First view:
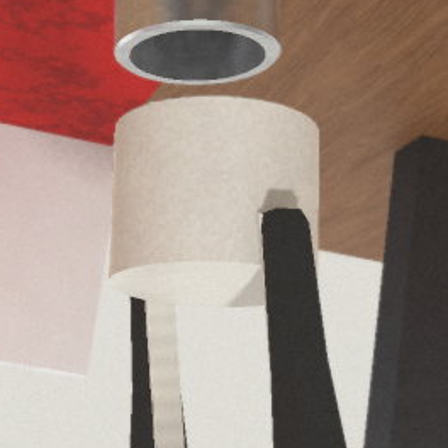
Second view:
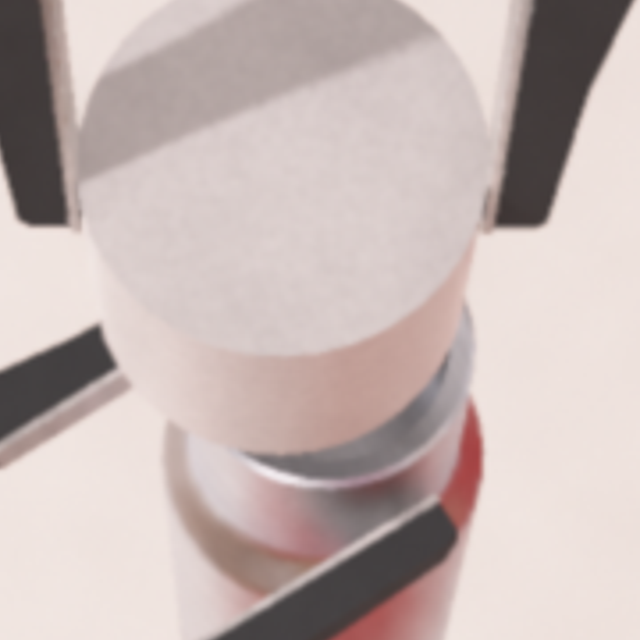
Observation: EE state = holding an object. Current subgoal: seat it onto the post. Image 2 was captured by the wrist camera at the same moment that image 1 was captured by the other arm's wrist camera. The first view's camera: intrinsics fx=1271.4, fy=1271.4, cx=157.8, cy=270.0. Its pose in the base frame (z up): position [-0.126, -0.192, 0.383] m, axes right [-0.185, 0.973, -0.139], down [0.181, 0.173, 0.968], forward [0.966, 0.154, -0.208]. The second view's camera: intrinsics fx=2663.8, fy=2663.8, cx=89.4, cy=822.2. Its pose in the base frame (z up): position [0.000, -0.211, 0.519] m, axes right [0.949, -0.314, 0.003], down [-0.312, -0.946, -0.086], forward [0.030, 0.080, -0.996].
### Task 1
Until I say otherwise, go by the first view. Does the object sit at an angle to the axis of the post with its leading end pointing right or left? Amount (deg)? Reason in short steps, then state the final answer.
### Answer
Leading end at (216, 131)
20 mm back along its center line: (213, 278)
If it were straight, that would be at (218, 279)
The difference has a component of 5.4 px left
At about 7.78 px/mm, that's 5.4 / 7.78 = 0.7 mm
Its tail end leans asin(0.7 / 20) = 2° that way, so its leading end points right
Final answer: Right, 2°
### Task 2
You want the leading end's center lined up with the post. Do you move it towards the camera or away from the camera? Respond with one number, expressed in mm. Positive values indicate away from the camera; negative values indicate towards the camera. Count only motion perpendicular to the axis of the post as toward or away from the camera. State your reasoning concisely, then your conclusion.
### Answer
The first view: leading end at (216, 131), post at (197, 56)
The second view: leading end at (279, 278), post at (328, 346)
Let g be the gap along the axis, d the offset away from the first view's camera, and s the offset to the right in the first view
s ≈ 2.5 mm
In the first view it looks 9.8 mm out along the axis: 0.93 g + 0.37 d = 9.8
In the second view it looks -3.8 mm across the axis (right is positive): 0.82 d - 0.58 s = -3.8
Solving: g = 11.7 mm, d = -2.9 mm
Final answer: 2.9
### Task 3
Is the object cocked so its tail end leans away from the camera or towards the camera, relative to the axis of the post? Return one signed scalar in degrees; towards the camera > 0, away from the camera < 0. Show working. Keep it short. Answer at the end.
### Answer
If it were straight, the object would be seen about 72° from end-on
It's seen about 71° from end-on
Its tail end leans 72 - 71 = 1° towards the camera, so its leading end points away from the camera
Final answer: 1
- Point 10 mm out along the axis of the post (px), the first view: (198, 126)
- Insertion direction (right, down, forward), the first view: [0.00, -0.98, 0.21]
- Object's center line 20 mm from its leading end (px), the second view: (281, 165)
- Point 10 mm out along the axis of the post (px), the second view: (331, 294)
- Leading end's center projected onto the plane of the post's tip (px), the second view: (279, 339)
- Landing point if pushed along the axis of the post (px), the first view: (215, 48)
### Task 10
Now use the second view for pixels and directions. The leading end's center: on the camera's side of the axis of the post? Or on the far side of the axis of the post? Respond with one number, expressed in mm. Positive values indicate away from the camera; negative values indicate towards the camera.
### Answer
0.5
